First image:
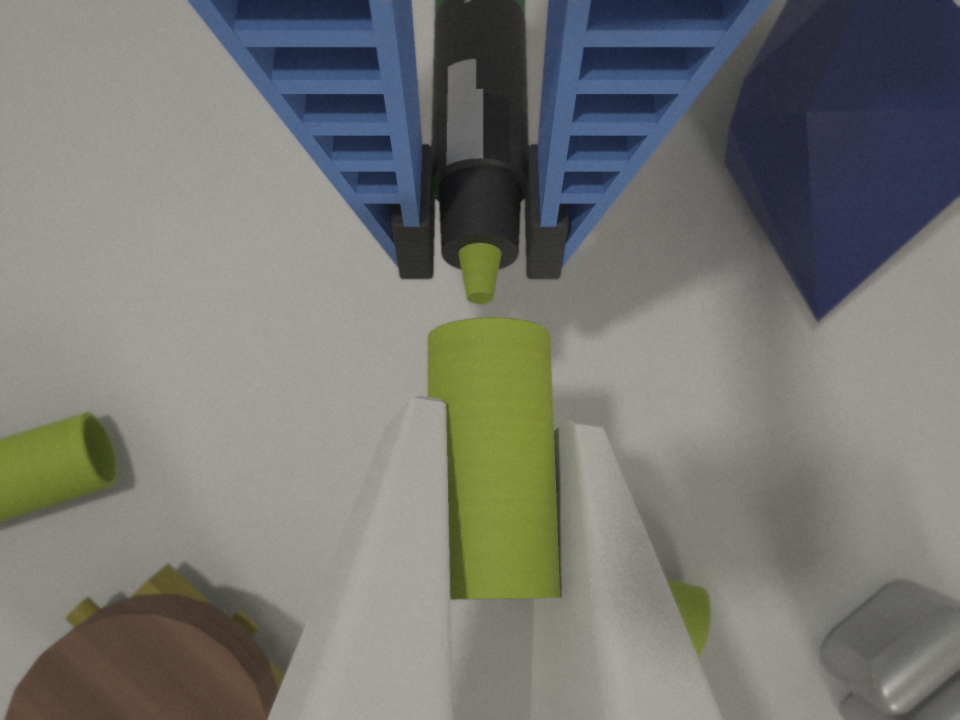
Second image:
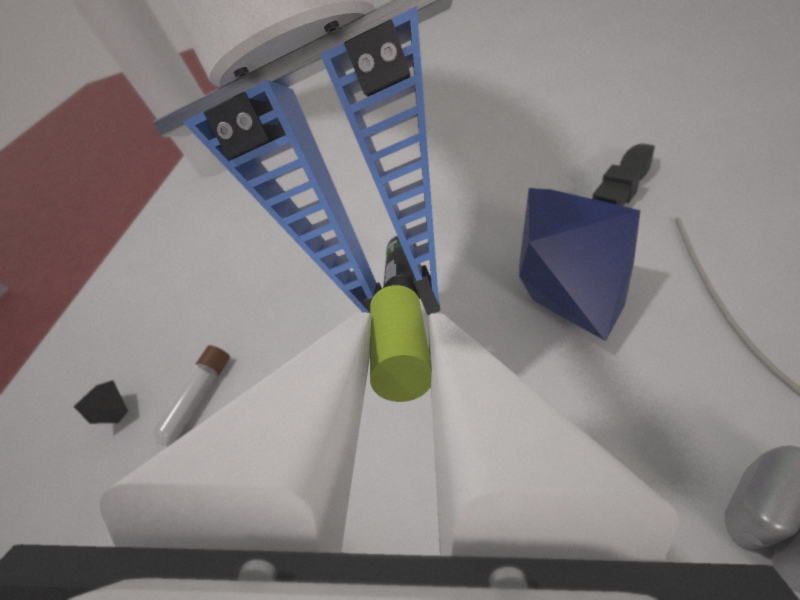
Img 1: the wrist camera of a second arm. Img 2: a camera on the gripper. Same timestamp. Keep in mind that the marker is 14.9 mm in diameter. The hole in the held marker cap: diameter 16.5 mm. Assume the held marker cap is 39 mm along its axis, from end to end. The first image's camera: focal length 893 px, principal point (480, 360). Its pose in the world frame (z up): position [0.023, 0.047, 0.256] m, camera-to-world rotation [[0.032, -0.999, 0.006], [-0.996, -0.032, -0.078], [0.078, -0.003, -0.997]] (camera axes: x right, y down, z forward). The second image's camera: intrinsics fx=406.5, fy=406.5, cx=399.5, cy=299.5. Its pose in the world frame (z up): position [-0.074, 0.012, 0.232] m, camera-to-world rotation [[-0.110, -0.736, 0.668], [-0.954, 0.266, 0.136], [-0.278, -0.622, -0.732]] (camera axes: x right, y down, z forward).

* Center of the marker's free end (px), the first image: (480, 298)
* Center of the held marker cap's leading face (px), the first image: (488, 335)
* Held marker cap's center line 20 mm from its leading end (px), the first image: (491, 464)
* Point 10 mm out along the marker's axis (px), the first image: (480, 352)
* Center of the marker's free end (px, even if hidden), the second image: (402, 315)
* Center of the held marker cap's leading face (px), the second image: (395, 306)
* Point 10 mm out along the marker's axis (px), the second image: (402, 327)
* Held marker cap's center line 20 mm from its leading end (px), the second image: (398, 339)
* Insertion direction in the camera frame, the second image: [0.00, -0.44, 0.90]
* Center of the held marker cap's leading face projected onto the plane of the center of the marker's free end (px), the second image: (395, 293)
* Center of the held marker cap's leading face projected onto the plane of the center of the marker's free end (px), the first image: (488, 269)
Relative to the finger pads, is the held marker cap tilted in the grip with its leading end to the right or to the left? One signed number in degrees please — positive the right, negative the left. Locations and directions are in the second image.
-5
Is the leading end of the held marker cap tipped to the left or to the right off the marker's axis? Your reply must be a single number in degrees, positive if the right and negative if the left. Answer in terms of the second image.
-4
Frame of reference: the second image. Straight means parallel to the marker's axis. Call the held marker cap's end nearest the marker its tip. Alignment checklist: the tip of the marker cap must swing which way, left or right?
right
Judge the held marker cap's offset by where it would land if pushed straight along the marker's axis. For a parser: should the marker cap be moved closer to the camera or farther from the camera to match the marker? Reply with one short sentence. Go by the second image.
It should be moved farther from the camera.
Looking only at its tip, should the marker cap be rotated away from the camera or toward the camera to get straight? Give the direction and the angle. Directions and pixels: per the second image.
Away from the camera, 6°
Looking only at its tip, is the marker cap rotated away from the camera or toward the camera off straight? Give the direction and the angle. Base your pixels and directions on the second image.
Toward the camera, 6°
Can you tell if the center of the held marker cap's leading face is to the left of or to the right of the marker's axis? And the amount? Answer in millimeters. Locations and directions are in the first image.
1 mm right
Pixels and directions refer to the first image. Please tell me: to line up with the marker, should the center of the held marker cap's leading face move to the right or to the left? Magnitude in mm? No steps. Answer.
1 mm left
